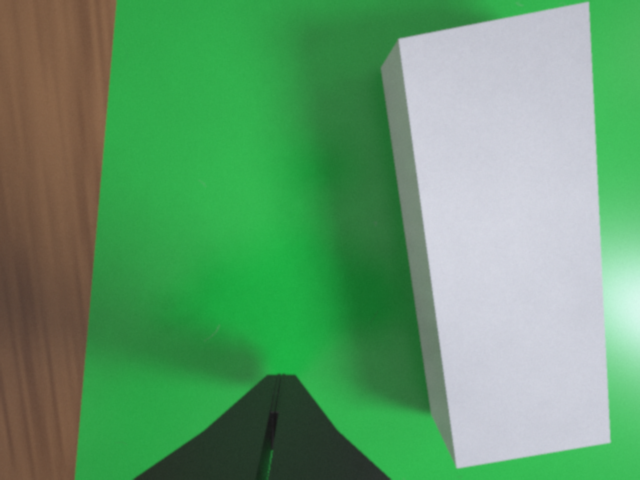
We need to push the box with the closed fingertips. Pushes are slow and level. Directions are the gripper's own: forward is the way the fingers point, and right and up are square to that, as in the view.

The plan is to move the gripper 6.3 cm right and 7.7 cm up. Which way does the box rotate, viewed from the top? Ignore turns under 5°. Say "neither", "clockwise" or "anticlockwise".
clockwise

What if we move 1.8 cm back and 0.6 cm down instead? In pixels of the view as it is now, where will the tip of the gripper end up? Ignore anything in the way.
[275, 452]

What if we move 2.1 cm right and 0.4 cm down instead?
[354, 400]

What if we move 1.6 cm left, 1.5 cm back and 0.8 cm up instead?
[211, 395]
